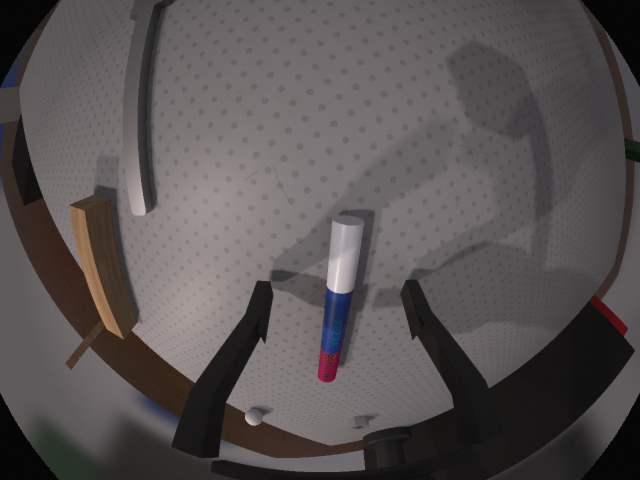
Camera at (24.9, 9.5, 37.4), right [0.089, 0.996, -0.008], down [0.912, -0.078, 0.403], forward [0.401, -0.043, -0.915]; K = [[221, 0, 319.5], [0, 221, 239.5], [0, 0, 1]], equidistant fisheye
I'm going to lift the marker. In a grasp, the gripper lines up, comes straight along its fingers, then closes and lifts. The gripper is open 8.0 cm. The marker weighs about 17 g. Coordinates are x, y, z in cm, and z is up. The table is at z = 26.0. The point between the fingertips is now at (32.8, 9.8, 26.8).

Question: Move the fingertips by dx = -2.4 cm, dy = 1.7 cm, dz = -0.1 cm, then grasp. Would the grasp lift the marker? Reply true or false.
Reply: true
